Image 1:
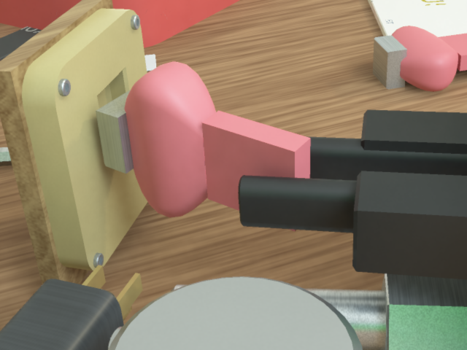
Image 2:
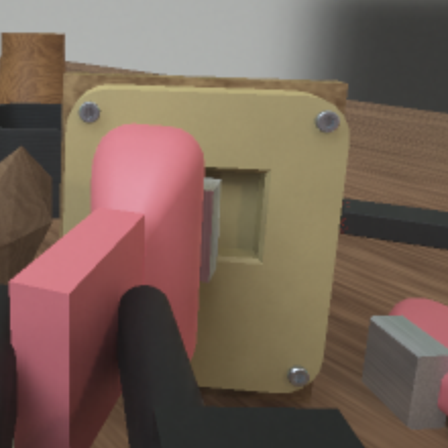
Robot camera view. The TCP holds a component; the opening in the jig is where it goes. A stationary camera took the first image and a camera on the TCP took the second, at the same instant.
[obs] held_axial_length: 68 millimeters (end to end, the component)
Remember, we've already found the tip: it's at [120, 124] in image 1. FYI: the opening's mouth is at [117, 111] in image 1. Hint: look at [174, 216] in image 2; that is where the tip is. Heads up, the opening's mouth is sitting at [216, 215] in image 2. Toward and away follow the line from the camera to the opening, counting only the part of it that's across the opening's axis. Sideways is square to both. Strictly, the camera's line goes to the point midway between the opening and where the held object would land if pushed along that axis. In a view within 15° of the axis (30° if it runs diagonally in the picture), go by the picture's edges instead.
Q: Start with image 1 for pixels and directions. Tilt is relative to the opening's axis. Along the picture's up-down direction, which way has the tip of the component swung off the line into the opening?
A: Upward

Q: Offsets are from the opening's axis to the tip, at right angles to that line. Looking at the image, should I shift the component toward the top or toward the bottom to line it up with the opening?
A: Shift it toward the top of the image.

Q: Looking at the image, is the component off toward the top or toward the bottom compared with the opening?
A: It's off toward the bottom of the image.

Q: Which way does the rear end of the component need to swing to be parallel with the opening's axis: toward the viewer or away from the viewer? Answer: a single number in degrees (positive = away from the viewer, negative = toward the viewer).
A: 15

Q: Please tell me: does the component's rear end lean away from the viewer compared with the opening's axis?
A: No

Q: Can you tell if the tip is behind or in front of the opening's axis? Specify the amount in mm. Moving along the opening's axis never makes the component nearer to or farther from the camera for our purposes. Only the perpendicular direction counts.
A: In front, 9.4 mm

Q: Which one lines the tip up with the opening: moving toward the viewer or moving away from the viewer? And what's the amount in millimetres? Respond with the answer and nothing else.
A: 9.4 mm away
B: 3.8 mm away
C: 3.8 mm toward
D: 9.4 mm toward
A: A

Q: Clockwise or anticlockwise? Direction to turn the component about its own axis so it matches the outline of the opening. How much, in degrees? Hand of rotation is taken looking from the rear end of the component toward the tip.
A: Clockwise, 1°

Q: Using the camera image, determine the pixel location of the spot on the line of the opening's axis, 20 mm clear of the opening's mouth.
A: [172, 116]

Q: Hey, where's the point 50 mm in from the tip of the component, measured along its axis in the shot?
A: [249, 167]

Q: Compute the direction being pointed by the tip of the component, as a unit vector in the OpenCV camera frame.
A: [-0.82, -0.29, 0.50]

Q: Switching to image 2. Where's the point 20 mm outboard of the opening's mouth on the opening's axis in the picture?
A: [230, 246]

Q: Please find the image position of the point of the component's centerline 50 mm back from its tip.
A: [92, 318]

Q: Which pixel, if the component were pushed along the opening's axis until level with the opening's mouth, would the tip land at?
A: [172, 208]

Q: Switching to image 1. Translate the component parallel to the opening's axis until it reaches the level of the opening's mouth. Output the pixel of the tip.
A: [103, 123]
